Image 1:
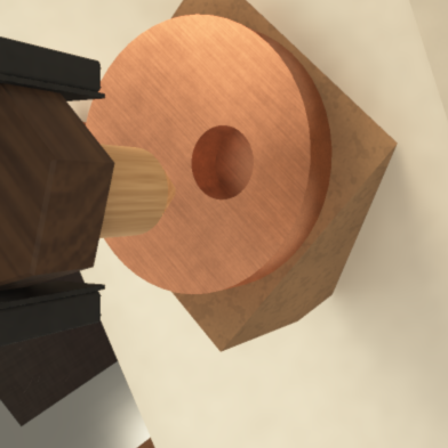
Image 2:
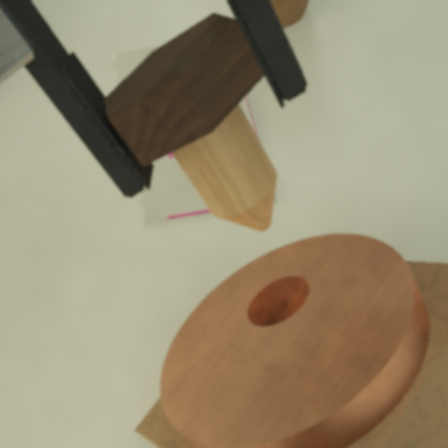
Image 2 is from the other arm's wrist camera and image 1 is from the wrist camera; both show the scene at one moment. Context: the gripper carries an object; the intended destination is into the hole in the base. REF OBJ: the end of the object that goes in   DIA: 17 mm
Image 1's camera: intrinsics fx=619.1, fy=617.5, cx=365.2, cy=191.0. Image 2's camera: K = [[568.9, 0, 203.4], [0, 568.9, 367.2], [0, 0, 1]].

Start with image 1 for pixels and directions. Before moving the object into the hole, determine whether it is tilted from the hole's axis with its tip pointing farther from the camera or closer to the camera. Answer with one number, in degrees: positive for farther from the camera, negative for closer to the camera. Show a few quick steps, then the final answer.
If it were straight, the object would be seen about 40° from end-on
It's seen about 40° from end-on
Its back end leans 40 - 40 = 0°
Answer: 0
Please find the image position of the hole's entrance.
[221, 162]
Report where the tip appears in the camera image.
[168, 191]
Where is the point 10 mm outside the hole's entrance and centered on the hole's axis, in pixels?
[194, 160]
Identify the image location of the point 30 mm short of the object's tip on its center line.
[43, 191]
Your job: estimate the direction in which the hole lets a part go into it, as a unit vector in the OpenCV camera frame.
[0.39, 0.00, 0.92]
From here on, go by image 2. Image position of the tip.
[264, 226]
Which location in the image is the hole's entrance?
[277, 300]
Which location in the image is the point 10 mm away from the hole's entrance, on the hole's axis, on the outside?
[259, 272]
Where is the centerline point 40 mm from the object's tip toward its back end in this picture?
[168, 69]
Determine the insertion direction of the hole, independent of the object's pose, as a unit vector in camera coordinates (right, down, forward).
[0.53, 0.62, 0.58]
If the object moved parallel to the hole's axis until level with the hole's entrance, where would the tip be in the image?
[301, 286]
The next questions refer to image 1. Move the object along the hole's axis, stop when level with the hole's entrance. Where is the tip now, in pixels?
[226, 191]
